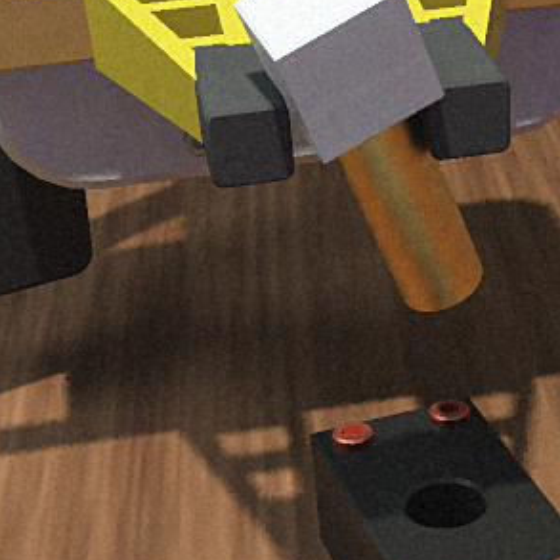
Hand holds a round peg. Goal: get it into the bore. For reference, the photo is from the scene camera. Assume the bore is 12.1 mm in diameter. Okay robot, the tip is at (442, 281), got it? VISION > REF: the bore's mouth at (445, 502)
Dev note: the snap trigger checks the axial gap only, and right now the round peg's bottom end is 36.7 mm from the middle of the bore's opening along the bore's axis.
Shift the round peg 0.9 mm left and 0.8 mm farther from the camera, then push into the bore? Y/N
No. Tilt the round peg's top 17 degrees right and 13 degrees farther from the camera, pivoting on its tip. Then make that move, and push it straight in.
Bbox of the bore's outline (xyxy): [404, 479, 486, 526]
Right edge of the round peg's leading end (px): (482, 269)
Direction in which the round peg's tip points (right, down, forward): [0.35, 0.61, 0.71]
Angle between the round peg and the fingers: 99 degrees
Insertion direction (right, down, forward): [0.06, 0.81, 0.59]
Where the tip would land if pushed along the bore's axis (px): (451, 505)
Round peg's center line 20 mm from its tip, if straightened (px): (436, 139)
